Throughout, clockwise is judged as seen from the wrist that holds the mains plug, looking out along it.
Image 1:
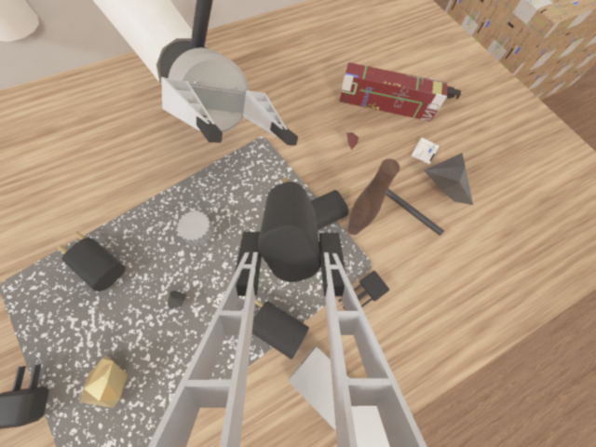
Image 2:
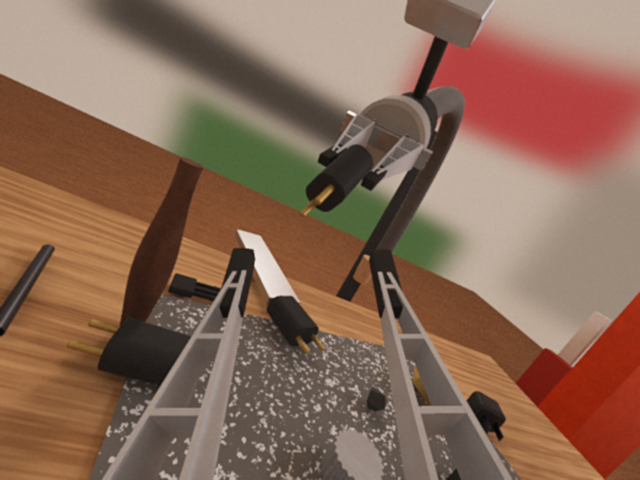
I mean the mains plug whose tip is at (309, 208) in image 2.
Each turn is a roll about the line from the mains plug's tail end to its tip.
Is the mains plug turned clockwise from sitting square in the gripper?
no

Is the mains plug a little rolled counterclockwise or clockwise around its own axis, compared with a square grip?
counterclockwise
